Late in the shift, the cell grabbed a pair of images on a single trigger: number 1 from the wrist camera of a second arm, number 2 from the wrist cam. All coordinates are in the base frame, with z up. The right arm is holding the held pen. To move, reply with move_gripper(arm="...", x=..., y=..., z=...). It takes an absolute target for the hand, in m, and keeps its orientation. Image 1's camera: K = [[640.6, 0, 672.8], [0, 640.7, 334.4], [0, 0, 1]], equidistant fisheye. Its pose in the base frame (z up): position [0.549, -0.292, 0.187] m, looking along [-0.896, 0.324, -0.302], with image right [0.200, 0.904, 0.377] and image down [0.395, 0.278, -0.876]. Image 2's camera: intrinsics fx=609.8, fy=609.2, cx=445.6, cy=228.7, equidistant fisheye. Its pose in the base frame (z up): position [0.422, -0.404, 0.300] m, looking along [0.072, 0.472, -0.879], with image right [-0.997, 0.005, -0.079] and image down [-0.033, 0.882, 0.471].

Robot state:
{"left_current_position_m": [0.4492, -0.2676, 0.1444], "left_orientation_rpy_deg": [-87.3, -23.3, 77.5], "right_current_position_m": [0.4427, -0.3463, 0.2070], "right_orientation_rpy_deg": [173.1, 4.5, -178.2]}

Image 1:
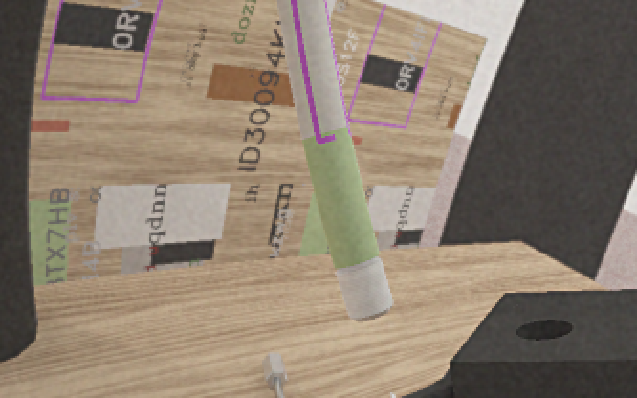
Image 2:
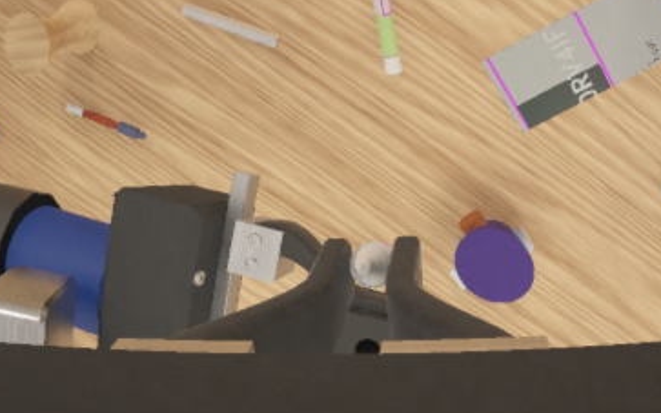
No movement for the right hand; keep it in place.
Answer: move_gripper(arm="right", x=0.4427, y=-0.3463, z=0.2070)

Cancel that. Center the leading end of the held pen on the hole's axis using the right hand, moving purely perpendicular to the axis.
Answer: move_gripper(arm="right", x=0.4549, y=-0.3192, z=0.2193)

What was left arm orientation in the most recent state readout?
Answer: [-87.3, -23.3, 77.5]
